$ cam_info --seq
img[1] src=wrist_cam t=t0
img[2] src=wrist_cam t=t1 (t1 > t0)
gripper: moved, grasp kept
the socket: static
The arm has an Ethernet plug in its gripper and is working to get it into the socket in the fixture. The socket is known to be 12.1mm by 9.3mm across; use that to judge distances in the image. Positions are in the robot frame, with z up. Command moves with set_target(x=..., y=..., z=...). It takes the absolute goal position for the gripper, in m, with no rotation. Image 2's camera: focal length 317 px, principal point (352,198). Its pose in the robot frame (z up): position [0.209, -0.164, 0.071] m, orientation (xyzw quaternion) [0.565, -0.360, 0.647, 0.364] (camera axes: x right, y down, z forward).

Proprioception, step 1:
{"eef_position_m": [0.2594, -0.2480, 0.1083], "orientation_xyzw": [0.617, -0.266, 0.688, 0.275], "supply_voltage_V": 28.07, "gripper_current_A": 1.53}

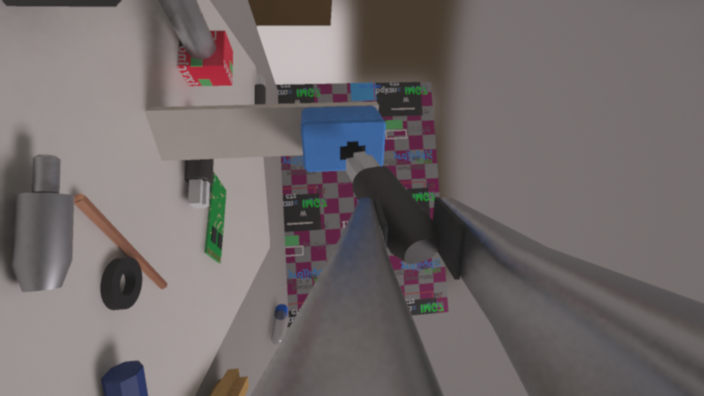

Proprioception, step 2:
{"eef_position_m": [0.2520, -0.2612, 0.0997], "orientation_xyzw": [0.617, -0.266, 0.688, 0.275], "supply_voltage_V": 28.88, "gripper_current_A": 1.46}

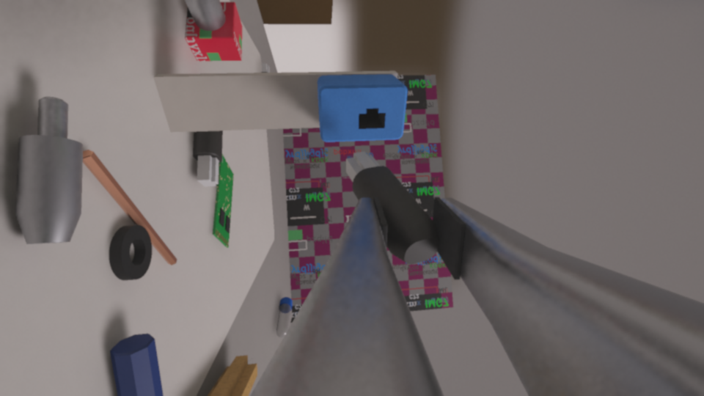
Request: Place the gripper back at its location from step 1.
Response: set_target(x=0.2594, y=-0.2480, z=0.1083)
